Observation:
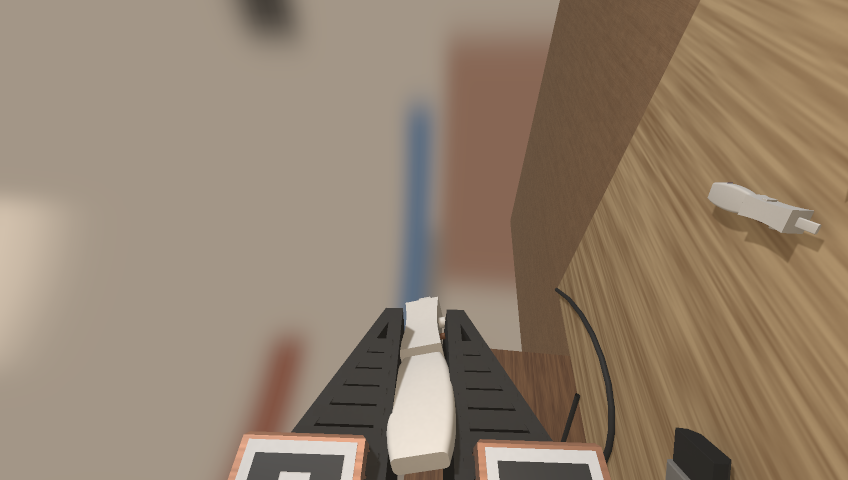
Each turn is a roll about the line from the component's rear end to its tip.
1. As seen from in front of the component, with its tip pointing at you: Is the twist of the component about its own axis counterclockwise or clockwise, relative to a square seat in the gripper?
Clockwise
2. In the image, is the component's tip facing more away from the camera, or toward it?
Away
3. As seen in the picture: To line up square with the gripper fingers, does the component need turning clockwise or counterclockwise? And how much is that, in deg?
Clockwise, 13.8°
